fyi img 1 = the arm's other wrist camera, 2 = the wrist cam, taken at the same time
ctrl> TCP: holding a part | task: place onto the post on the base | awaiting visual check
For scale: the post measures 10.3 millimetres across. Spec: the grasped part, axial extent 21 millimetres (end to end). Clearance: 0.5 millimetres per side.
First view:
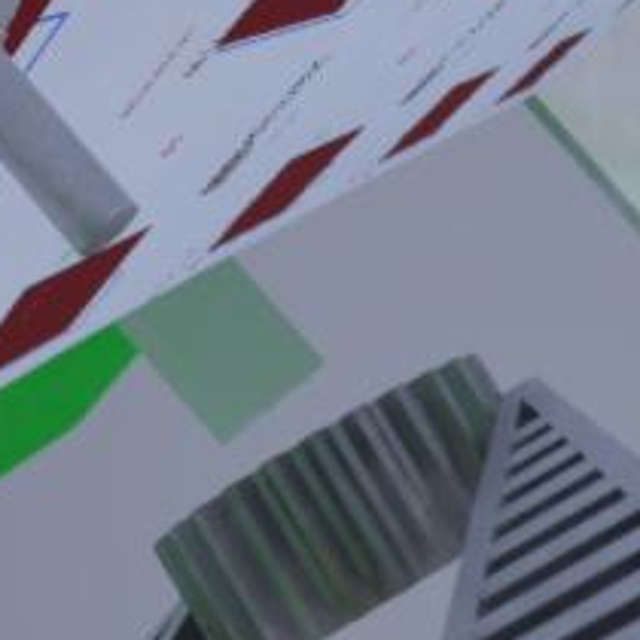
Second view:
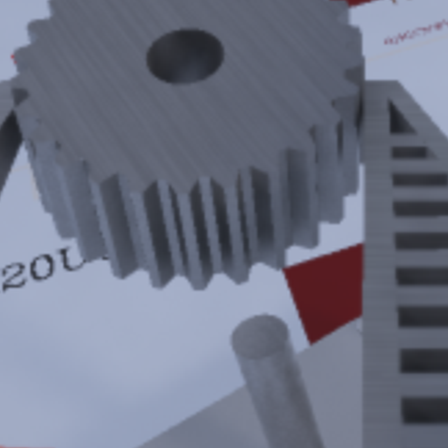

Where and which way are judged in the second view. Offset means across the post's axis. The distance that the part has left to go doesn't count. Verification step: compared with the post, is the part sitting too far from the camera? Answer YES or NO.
YES
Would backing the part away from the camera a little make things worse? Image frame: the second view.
Yes
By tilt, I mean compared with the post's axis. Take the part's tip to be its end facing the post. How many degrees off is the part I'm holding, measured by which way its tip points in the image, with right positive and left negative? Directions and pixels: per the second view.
-6°
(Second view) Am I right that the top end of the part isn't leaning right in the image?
No
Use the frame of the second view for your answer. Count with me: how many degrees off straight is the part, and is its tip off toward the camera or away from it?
10 degrees, away from the camera.
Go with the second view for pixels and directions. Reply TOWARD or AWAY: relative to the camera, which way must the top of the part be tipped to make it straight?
AWAY
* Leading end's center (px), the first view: (315, 451)
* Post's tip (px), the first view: (109, 232)
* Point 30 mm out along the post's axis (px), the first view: (253, 397)
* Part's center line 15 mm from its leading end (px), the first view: (373, 547)
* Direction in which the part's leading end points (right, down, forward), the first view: [-0.52, -0.86, -0.03]
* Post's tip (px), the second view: (259, 336)
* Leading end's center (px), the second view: (199, 155)
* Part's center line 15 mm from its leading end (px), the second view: (189, 87)
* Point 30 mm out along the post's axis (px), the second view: (219, 213)
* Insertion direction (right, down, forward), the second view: [0.15, 0.78, 0.60]
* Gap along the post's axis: 41 mm
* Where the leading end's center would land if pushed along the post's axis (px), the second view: (255, 328)
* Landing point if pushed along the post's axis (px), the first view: (118, 227)
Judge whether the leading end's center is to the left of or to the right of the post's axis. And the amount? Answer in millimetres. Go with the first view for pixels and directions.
1 mm right
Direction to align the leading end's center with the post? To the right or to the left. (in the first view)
Left
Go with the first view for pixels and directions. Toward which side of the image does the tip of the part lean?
Right
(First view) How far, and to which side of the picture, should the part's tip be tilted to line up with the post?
11° to the left
